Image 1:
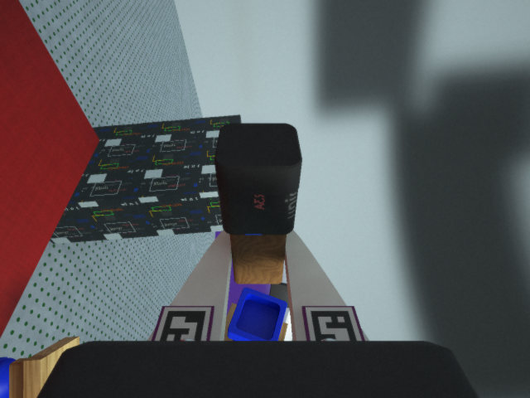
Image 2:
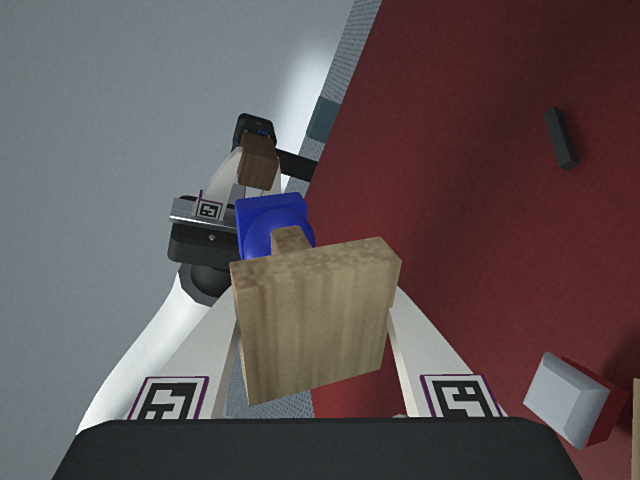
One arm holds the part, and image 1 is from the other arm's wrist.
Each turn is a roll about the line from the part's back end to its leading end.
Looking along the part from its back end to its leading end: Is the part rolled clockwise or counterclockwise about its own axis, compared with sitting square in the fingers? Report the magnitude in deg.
clockwise, 2°
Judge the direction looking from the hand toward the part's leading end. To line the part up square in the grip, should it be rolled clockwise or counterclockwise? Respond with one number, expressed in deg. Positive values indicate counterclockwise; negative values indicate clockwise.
2
